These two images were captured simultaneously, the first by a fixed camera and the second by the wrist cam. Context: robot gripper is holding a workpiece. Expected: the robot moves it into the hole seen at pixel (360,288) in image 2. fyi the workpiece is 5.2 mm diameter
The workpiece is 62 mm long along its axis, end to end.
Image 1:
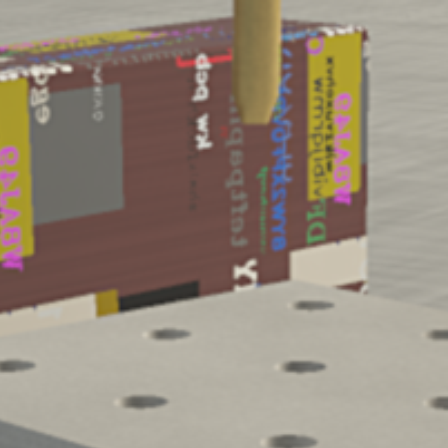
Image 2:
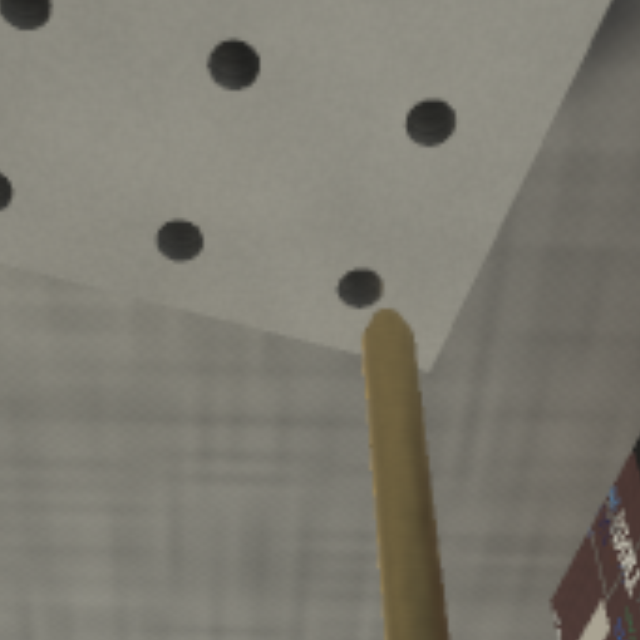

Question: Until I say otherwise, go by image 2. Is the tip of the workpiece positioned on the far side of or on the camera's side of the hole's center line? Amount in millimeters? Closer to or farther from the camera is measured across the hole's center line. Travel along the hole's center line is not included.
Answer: camera's side, 11 mm
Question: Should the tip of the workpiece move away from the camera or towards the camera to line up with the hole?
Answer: away
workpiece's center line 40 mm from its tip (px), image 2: [415, 625]
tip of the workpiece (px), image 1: [254, 122]
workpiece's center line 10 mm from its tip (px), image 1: [256, 28]
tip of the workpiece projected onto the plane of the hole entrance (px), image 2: [372, 203]
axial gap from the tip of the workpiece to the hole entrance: 22 mm
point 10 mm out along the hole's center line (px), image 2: [365, 339]
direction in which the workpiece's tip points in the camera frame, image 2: [0.00, -0.74, 0.67]
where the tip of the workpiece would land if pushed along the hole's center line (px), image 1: [255, 323]
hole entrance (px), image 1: [310, 305]
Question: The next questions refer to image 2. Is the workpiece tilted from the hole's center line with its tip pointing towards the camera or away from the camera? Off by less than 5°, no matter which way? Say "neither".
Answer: neither
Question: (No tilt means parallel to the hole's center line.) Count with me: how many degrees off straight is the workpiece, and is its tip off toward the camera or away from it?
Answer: 3 degrees, toward the camera.
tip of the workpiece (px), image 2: [386, 320]
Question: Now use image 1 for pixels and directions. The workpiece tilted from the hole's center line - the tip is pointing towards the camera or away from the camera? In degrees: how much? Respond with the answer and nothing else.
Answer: towards, 2°
